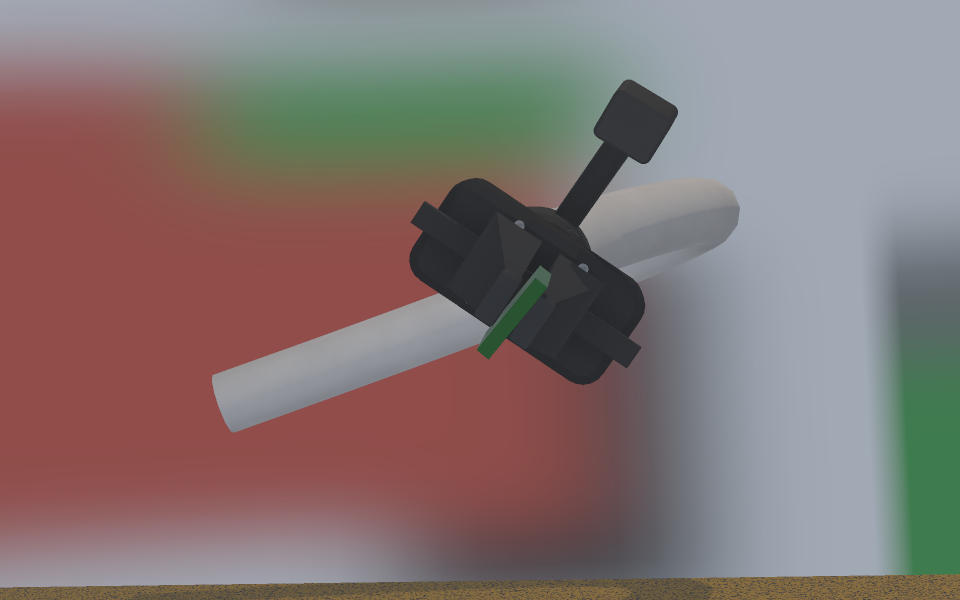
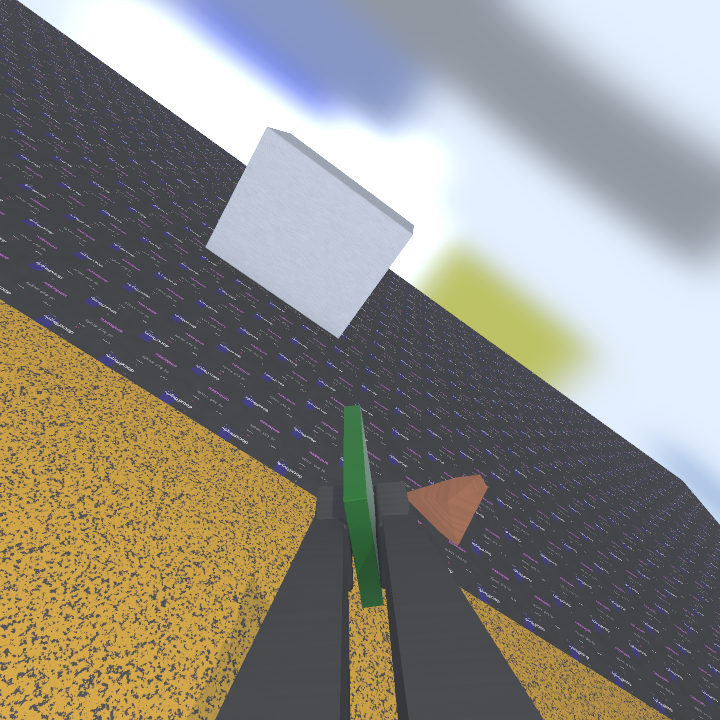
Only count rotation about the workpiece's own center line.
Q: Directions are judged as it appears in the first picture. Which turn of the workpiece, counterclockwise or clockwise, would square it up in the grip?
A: Counterclockwise
